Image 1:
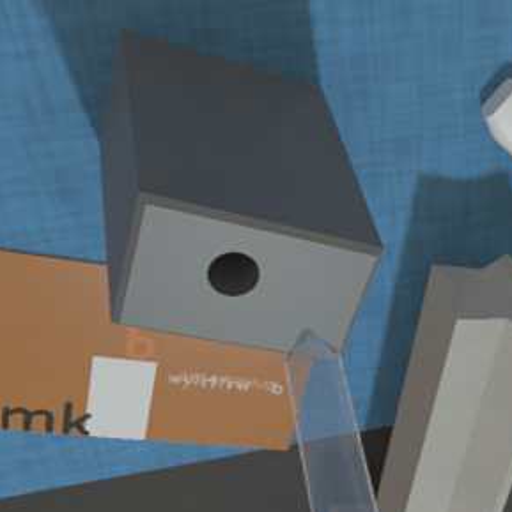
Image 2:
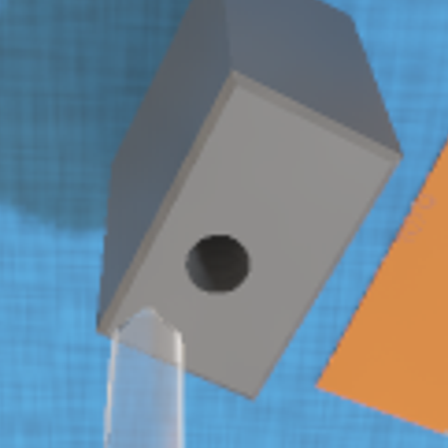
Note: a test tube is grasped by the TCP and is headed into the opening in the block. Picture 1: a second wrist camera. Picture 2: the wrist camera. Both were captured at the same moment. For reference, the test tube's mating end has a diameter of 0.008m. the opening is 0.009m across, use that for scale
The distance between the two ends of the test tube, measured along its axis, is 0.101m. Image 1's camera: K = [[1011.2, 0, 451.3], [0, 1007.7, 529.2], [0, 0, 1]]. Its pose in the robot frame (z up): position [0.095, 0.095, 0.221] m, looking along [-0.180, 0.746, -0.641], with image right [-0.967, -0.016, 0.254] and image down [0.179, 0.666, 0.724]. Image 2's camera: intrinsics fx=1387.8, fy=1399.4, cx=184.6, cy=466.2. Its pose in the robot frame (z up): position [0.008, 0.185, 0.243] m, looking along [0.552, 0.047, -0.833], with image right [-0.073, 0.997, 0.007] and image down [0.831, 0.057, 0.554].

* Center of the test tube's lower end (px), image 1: (306, 333)
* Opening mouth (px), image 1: (233, 274)
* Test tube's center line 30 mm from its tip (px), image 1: (336, 474)
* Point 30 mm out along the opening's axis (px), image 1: (256, 383)
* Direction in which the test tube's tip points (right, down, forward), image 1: [-0.22, -0.73, 0.65]
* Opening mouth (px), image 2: (218, 264)
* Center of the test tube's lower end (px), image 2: (148, 315)
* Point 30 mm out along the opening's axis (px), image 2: (224, 372)
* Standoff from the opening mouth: 33 mm
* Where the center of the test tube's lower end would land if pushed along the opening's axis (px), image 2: (151, 203)
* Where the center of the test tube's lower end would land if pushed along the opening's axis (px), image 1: (275, 218)
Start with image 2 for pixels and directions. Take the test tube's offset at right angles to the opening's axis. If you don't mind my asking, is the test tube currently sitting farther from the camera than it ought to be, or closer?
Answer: closer
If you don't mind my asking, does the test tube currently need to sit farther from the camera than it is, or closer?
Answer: farther
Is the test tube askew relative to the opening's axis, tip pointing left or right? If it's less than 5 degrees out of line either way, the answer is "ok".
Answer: ok
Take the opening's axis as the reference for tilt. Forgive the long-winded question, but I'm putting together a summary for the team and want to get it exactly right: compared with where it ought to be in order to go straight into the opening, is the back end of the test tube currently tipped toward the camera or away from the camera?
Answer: Away
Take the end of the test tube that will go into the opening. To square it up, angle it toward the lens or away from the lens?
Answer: Away from the lens
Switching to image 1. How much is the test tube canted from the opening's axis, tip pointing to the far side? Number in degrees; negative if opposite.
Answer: 0
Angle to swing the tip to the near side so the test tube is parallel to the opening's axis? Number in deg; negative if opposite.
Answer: 0
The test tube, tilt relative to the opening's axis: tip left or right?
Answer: Right
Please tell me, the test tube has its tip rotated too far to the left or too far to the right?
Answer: Too far to the right.
